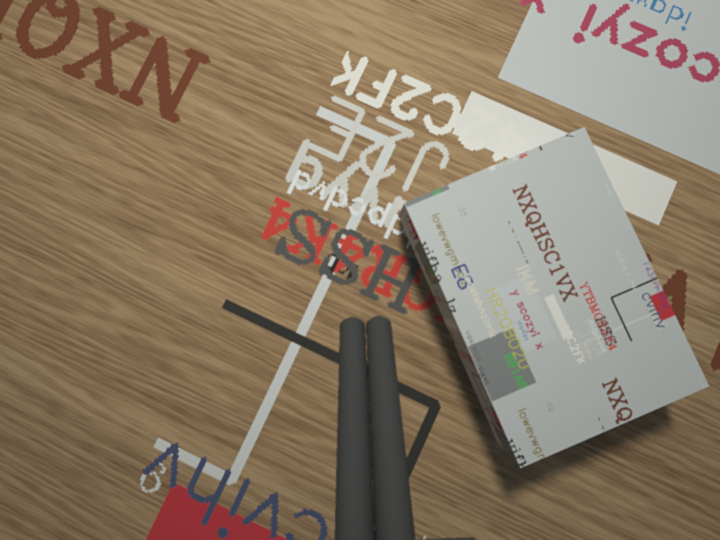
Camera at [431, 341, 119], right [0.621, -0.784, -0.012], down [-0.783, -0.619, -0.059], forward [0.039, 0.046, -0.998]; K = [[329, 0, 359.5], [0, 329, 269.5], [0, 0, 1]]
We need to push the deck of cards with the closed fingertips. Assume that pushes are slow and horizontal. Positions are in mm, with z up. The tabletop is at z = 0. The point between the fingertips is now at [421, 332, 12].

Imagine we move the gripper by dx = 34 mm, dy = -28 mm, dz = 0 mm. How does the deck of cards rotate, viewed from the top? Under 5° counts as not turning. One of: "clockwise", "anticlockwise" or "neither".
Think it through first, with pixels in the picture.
The push goes from [365, 330] to [499, 301].
In the picture, it goes mostly right.
The center of mass is at [538, 292].
The push's line passes through the center of mass.
Pushing right, through the center of mass, slides it with almost no turn.
Answer: neither
